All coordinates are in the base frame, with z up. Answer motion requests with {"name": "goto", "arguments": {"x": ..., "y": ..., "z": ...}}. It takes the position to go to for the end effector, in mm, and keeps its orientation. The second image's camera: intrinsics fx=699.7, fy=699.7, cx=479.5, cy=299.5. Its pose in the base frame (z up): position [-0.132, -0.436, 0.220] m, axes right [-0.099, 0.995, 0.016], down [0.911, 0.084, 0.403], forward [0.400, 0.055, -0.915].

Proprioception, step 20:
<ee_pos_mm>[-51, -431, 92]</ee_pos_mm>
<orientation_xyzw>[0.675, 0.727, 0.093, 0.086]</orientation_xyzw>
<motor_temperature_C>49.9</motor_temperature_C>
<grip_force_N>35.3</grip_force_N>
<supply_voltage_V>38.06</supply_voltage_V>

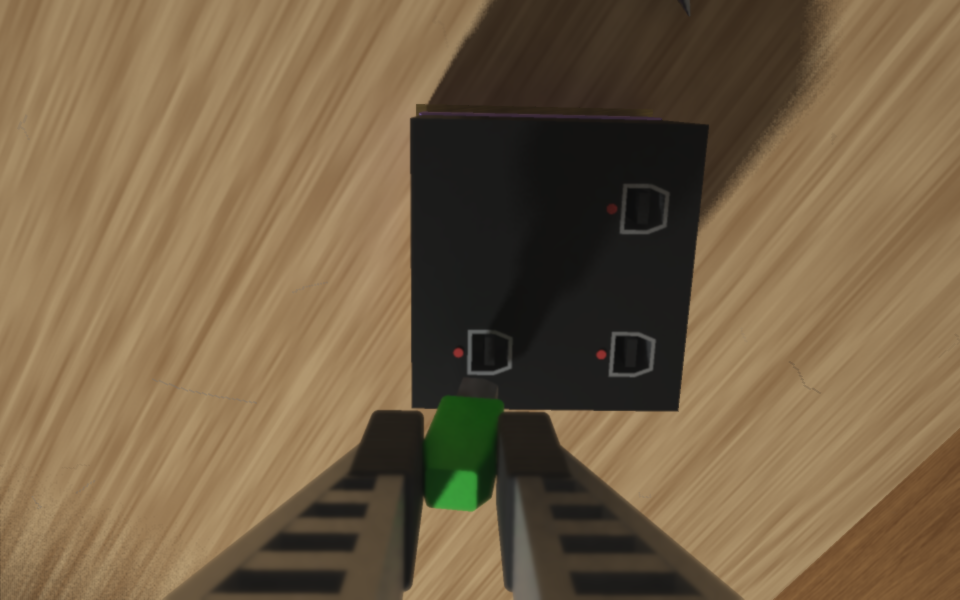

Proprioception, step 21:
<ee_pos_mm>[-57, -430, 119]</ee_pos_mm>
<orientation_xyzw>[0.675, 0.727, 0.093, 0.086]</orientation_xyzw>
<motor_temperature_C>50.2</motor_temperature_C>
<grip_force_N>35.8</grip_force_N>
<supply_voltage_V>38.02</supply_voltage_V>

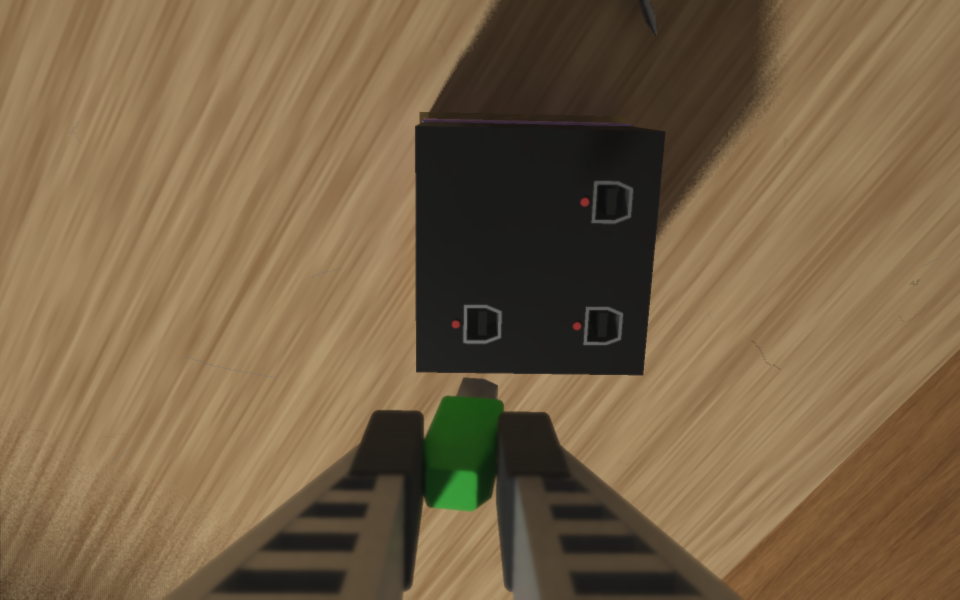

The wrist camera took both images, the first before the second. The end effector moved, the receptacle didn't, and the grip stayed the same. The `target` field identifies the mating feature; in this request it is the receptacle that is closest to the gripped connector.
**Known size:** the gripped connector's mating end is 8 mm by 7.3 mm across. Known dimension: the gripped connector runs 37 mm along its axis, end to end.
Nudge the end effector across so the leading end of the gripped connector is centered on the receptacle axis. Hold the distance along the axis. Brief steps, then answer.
Now at [-57, -430, 119]
Move by [-5, 1, -1]
x: -57 - 5 = -62
y: -430 + 1 = -429
z: 119 - 1 = 118
So: {"name": "goto", "arguments": {"x": -62, "y": -429, "z": 118}}
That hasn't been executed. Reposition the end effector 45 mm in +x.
{"name": "goto", "arguments": {"x": -12, "y": -430, "z": 119}}
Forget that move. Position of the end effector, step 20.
[-51, -431, 92]
